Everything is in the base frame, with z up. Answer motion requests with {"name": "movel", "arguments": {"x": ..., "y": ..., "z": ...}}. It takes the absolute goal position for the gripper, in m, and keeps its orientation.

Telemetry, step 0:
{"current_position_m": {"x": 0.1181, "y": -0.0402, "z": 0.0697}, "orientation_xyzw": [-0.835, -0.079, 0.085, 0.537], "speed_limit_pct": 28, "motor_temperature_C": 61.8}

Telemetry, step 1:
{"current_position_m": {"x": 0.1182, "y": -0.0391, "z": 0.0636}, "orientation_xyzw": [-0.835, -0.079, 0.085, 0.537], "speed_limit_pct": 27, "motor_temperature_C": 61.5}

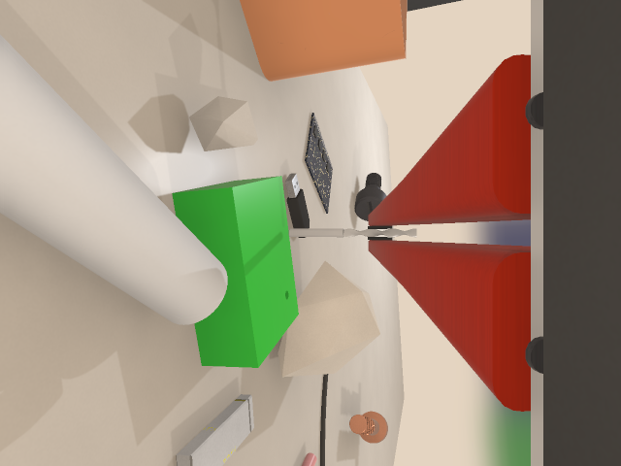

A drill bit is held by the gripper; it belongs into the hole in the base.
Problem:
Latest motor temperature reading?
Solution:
61.5 C

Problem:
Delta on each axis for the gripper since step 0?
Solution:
{"x": 0.0001, "y": 0.0011, "z": -0.0061}

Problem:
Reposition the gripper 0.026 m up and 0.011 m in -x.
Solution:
{"name": "movel", "arguments": {"x": 0.1072, "y": -0.0391, "z": 0.0896}}
